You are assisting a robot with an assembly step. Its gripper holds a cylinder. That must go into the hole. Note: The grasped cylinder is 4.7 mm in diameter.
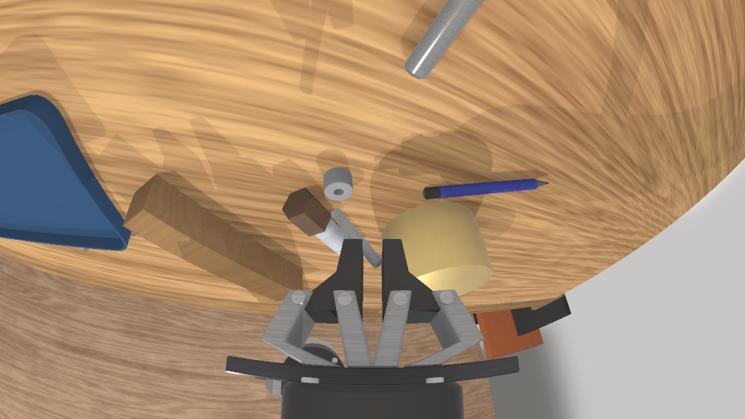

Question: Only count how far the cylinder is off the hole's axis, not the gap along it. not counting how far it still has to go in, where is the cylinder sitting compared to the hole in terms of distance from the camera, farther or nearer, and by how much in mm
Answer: nearer, 12.7 mm

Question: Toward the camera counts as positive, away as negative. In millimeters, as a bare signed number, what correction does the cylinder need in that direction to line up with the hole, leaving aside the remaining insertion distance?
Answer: -12.7

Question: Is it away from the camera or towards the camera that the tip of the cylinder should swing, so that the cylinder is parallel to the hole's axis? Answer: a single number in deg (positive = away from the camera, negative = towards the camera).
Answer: -3

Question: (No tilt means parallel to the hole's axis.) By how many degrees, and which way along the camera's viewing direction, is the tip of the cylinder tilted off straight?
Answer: 3° away from the camera

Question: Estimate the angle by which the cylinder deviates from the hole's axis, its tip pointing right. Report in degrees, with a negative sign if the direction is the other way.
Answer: -29

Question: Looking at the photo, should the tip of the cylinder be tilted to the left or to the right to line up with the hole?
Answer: To the right.

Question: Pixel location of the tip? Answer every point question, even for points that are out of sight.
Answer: [334, 211]

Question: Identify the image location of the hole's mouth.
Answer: [338, 192]

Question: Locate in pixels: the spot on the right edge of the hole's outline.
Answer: [343, 191]

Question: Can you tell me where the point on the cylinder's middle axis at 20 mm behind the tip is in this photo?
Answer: [361, 244]

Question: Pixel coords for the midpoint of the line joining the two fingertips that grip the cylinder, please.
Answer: [372, 251]

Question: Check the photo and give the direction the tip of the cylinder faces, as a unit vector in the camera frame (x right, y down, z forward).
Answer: [-0.60, -0.65, 0.47]

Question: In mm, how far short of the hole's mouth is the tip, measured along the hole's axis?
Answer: 21.1 mm

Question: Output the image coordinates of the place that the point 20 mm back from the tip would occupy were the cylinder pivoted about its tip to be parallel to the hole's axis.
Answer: [337, 252]
